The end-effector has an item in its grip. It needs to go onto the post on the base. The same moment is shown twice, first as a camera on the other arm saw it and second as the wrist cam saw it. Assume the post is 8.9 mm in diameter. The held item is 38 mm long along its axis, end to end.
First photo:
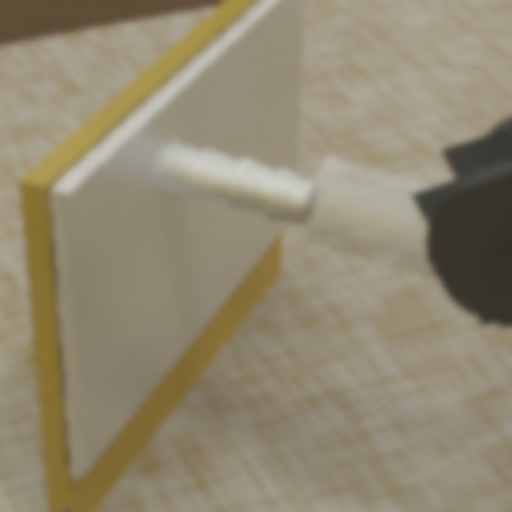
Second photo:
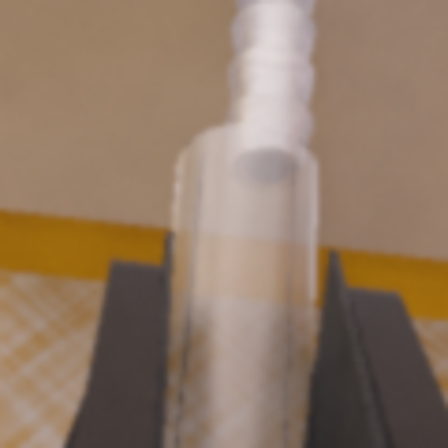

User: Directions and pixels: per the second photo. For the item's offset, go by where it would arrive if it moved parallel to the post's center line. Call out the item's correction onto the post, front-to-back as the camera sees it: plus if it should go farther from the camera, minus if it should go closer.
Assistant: +2.7 mm
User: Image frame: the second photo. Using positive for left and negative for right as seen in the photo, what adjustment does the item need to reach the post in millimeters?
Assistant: -1.8 mm
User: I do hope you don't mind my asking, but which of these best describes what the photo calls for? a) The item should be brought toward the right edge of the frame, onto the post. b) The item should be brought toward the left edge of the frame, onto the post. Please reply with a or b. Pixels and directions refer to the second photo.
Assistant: a
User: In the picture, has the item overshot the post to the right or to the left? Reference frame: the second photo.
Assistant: It has overshot to the left.
